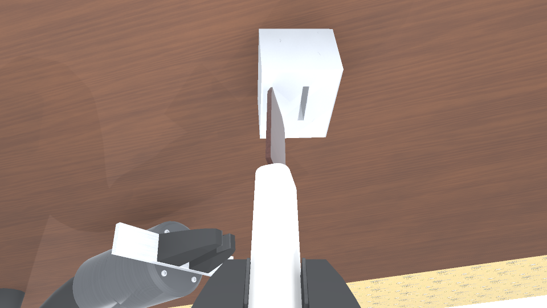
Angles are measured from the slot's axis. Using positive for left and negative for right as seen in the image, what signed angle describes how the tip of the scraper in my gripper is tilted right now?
-3°
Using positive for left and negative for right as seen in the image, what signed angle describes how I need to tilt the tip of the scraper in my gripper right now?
3°
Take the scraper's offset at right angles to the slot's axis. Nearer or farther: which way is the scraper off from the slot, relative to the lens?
Nearer
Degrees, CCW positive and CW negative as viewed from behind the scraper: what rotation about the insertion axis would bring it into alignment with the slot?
-18°
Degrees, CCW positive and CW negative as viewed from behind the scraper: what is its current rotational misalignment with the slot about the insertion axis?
18°
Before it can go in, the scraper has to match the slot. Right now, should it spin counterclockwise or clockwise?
clockwise
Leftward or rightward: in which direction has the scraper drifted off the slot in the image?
Leftward
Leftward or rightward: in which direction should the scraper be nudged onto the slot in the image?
Rightward
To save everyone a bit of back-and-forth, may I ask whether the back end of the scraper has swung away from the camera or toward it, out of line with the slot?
Toward
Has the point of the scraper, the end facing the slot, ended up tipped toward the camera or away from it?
Away from it
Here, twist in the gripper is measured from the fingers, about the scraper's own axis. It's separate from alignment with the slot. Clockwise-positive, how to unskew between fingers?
+15°
